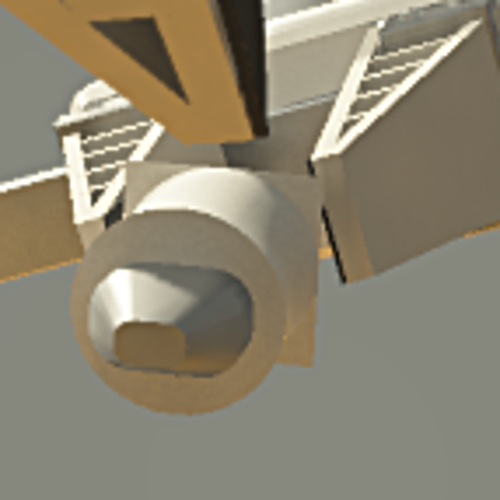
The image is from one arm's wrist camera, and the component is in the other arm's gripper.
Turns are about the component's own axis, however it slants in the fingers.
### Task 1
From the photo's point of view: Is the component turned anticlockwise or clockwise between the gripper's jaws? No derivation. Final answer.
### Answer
clockwise
